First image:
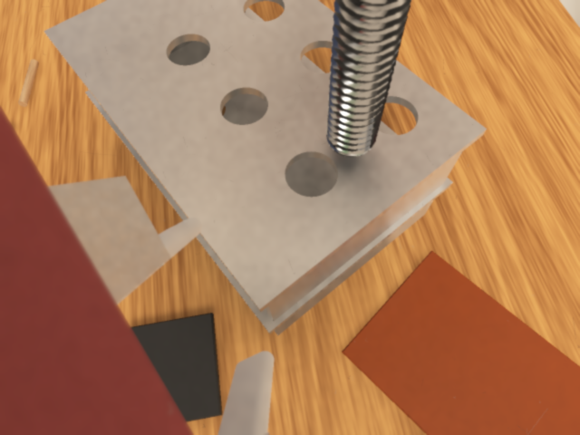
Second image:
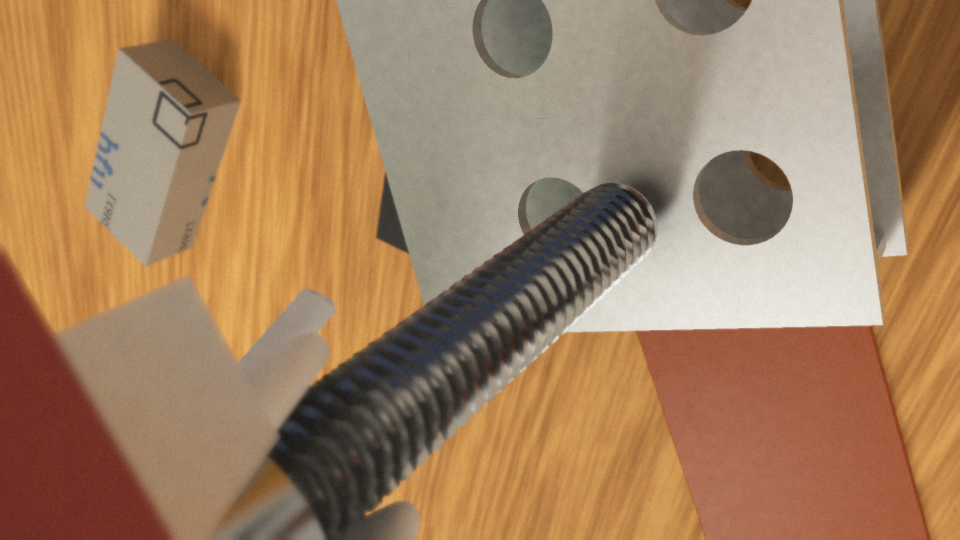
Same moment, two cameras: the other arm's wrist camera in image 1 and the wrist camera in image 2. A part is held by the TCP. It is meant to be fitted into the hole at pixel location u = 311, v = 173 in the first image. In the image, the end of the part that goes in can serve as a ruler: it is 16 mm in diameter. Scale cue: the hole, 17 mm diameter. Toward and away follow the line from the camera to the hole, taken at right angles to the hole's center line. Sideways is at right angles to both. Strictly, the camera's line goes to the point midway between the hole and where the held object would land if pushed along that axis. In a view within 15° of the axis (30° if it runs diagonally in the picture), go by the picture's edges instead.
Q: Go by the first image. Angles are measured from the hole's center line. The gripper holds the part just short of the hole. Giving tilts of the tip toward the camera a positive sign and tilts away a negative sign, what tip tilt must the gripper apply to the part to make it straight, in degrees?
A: +3°
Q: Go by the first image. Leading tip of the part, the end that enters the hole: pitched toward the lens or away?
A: Away
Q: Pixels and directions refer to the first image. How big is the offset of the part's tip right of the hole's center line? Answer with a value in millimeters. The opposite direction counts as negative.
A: 11.2
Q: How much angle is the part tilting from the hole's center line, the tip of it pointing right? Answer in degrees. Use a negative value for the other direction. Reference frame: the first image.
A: 1
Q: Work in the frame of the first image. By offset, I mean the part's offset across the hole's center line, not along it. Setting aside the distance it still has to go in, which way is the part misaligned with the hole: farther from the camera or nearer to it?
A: Farther
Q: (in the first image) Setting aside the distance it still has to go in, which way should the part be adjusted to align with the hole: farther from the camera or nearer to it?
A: Nearer
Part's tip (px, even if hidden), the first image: [350, 136]
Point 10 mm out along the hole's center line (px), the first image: [311, 155]
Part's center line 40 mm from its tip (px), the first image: [366, 36]
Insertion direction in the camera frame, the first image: [0.03, 0.45, 0.89]
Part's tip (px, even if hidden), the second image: [618, 222]
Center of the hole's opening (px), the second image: [555, 219]
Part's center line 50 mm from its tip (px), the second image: [462, 348]
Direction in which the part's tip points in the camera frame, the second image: [0.55, -0.39, 0.74]
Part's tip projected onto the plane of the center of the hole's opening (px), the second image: [630, 212]
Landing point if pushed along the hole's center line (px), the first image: [348, 147]
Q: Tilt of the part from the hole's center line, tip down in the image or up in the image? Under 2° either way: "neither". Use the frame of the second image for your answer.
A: neither
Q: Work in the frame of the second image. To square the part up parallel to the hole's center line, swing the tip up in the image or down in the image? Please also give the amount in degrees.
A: 0°
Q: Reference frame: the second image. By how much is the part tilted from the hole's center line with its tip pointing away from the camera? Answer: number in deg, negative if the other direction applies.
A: -3
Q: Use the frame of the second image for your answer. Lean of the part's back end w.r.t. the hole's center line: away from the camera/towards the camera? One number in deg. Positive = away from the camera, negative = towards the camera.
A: 3
